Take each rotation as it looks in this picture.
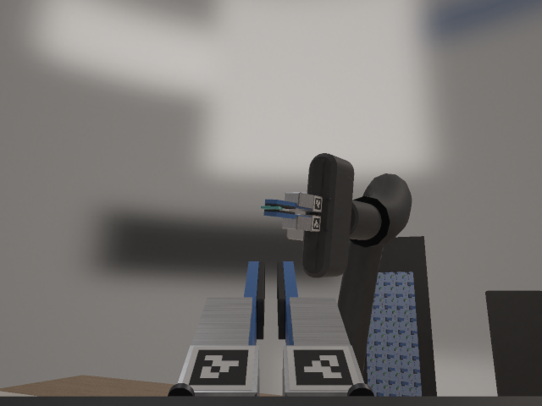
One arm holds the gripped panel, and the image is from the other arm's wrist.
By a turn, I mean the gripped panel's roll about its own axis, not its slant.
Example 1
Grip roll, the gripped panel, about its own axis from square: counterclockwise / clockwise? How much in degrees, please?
counterclockwise, 4.4°
